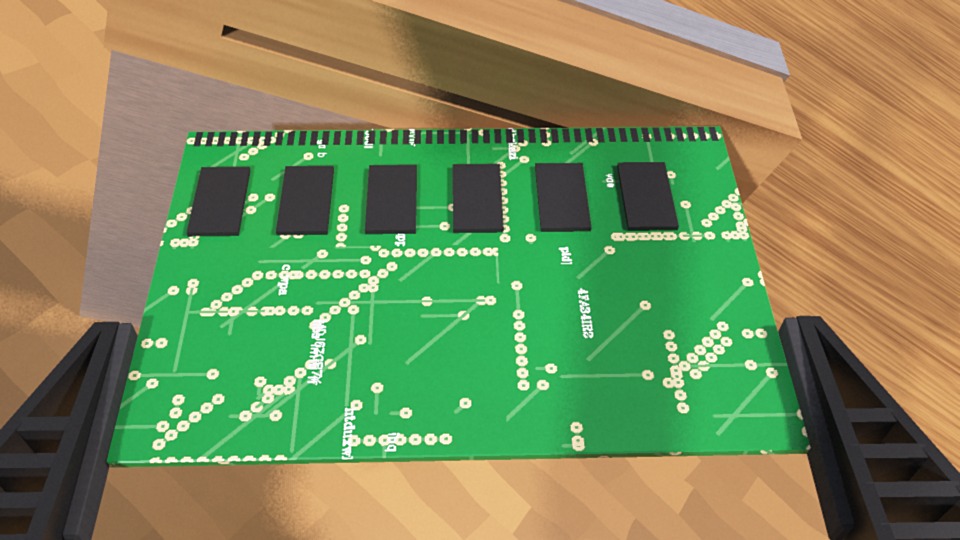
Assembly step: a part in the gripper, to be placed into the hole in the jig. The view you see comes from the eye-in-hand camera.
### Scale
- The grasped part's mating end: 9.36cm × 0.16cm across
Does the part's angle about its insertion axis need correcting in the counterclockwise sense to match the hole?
No.
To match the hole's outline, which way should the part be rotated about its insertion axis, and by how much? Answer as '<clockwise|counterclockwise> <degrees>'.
clockwise 22
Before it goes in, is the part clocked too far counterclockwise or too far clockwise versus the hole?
counterclockwise
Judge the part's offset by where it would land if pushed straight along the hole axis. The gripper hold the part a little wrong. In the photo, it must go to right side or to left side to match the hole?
Right side
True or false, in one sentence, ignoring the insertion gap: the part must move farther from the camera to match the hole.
False, it must not move farther from the camera.
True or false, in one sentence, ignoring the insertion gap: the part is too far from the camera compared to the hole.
True, it is too far from the camera.
